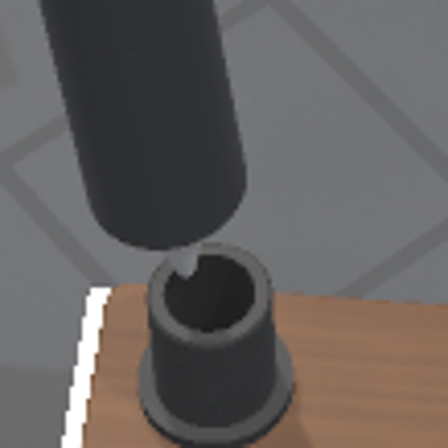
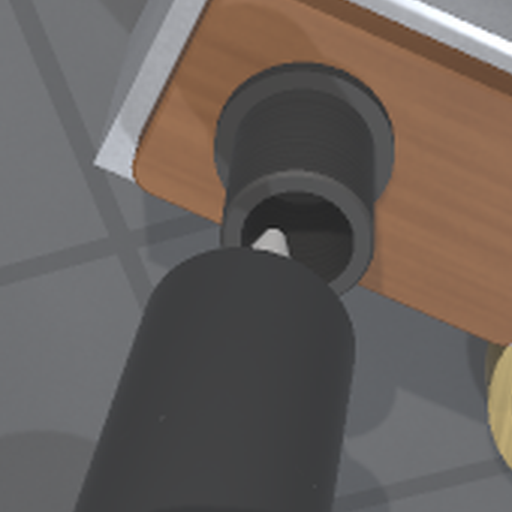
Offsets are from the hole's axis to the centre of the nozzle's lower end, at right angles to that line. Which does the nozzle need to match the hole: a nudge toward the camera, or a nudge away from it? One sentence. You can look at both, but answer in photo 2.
It needs a nudge away from the camera.
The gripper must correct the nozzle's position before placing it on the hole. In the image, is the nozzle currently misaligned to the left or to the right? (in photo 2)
To the left
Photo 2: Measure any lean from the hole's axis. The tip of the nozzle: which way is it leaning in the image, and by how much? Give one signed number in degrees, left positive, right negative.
-5°
